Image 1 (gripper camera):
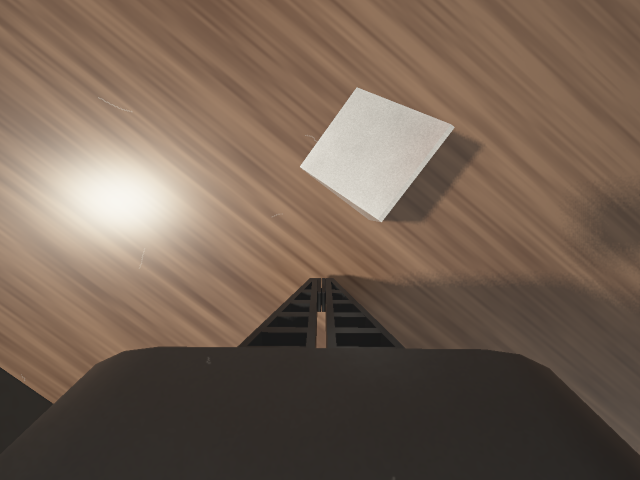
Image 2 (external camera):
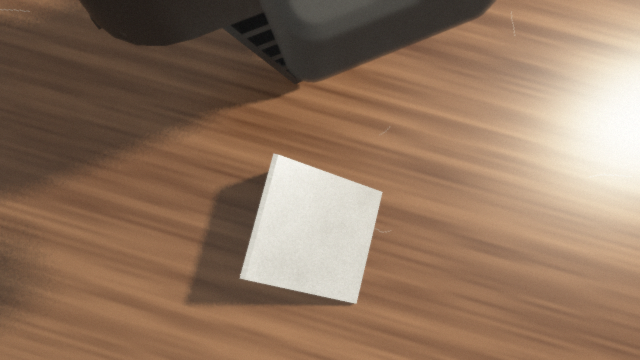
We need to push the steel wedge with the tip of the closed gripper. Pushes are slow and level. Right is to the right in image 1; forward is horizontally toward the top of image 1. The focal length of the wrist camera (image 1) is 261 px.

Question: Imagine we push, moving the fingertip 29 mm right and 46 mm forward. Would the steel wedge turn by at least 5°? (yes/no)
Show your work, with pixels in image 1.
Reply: The push goes from (321, 287) to (379, 197).
In image 1, it goes mostly up.
The center of mass is at (376, 160).
The push's line passes right of the center of mass.
Pushing up, right of the center of mass, turns it counterclockwise.
Answer: yes
